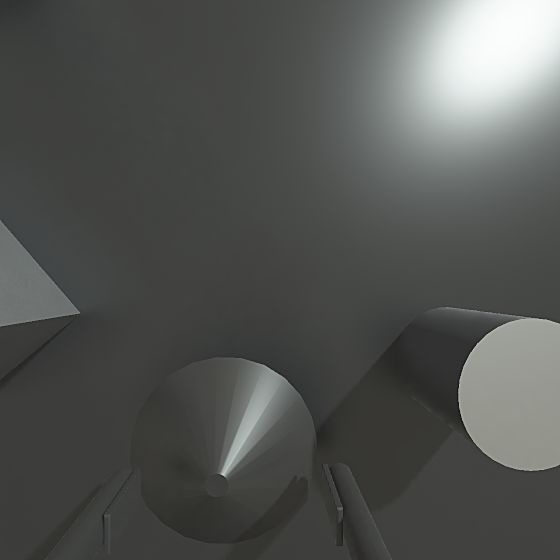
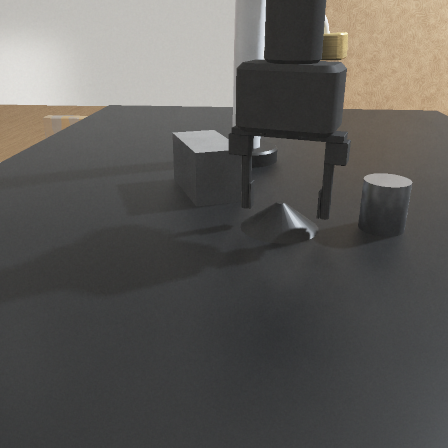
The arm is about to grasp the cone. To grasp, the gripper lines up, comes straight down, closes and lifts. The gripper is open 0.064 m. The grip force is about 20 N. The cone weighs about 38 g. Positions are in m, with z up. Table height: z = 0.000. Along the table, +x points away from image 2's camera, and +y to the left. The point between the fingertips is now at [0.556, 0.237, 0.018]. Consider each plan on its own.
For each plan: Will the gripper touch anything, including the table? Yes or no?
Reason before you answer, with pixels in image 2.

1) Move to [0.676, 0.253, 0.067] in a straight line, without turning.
Path of the gripper's tip: [284, 211] to [260, 133]
Height above the table: 0.018 m to 0.067 m
After 0.061 m, a finger hits the steel block at [236, 166].
Answer: Yes

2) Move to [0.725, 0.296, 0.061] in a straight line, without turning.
Path of the gripper's tip: [284, 211] to [223, 129]
Height above the table: 0.018 m to 0.061 m
After 0.057 m, a finger hits the steel block at [226, 150].
Answer: Yes

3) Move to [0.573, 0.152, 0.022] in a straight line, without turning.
Path of the gripper's tip: [284, 211] to [369, 201]
Height above the table: 0.018 m to 0.022 m
After 0.018 m, a finger hits the cone at [267, 206].
Answer: Yes
